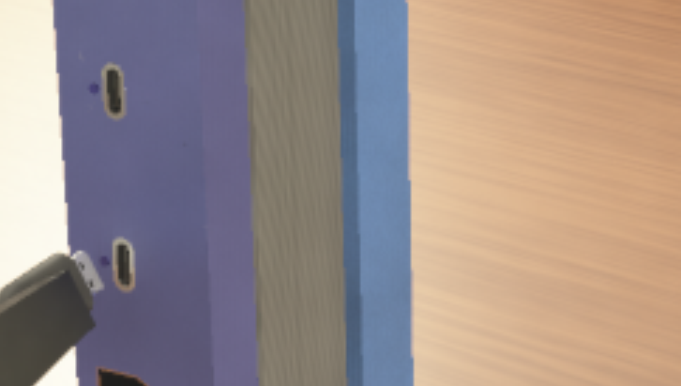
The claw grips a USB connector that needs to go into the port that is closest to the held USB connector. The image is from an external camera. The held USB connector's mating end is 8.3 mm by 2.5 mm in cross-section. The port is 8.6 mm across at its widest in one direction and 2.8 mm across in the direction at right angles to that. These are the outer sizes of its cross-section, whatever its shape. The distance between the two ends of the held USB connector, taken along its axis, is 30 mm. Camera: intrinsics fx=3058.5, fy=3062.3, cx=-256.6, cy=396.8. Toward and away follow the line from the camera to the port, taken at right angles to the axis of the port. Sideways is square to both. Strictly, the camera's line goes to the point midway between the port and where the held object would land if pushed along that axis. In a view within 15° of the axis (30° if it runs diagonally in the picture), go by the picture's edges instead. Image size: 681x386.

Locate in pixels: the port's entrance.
(123, 264)
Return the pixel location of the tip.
(90, 270)
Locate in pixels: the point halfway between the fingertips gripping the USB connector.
(43, 311)
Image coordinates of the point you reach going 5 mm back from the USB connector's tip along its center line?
(76, 279)
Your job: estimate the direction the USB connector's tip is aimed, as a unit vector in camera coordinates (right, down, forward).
[0.59, -0.38, 0.71]
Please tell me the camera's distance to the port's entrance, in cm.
56.9 cm
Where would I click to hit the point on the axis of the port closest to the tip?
(110, 272)
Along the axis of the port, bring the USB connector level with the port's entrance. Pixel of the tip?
(103, 262)
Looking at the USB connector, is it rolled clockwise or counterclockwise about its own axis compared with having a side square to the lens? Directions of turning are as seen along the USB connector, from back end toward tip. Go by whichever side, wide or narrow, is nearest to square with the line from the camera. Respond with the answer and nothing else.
Clockwise
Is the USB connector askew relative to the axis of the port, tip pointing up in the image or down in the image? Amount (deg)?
Up, 3°
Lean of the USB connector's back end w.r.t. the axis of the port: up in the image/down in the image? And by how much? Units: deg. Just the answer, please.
Down, 3°
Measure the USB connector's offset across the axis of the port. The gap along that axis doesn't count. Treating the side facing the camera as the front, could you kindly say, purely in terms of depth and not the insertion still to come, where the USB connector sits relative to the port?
Behind it
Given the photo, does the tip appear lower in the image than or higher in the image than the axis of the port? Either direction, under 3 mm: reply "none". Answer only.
none
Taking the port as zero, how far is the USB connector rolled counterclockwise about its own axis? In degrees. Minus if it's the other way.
27
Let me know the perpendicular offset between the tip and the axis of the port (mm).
4.6 mm
